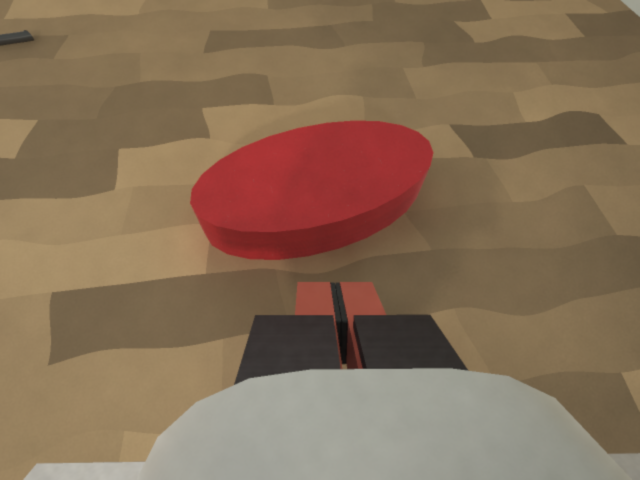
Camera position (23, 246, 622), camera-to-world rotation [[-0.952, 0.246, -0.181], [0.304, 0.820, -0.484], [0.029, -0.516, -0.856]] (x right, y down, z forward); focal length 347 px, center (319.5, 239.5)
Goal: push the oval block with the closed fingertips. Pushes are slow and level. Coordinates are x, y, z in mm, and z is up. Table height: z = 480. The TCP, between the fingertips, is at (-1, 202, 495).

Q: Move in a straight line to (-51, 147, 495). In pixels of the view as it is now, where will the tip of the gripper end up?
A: (394, 169)

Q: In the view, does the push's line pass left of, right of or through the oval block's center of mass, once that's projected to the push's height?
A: Right of it

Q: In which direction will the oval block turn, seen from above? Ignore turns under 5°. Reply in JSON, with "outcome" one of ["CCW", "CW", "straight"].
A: {"outcome": "CCW"}

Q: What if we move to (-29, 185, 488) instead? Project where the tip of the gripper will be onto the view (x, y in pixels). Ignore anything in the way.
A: (382, 253)

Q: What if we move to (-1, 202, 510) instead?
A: (337, 284)

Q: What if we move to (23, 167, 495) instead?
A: (254, 240)
